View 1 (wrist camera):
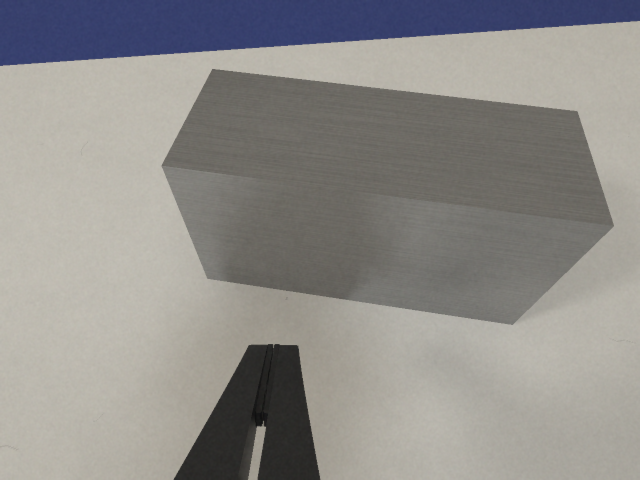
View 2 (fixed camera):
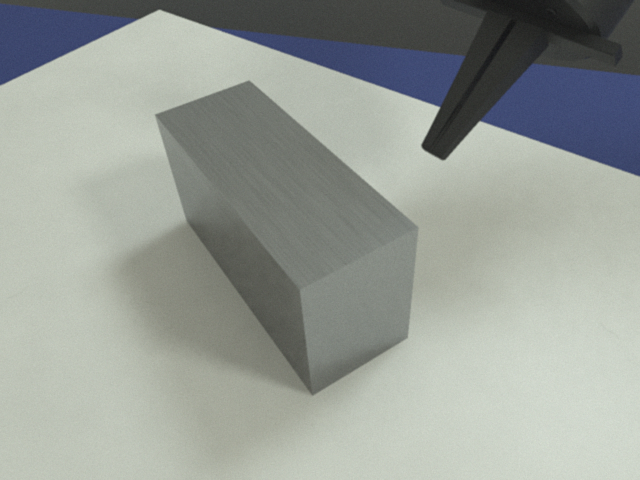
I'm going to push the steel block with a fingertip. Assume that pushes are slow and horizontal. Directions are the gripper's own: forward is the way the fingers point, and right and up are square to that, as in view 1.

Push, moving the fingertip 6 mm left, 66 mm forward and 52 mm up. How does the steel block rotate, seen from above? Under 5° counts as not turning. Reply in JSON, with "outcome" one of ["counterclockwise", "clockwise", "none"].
{"outcome": "clockwise"}

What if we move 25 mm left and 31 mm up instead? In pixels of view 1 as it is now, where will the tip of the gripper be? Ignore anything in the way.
(176, 242)

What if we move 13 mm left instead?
(227, 349)

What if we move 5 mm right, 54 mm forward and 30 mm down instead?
(299, 342)

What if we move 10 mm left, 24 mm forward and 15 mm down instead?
(252, 348)

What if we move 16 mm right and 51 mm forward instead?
(326, 280)

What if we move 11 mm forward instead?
(277, 329)
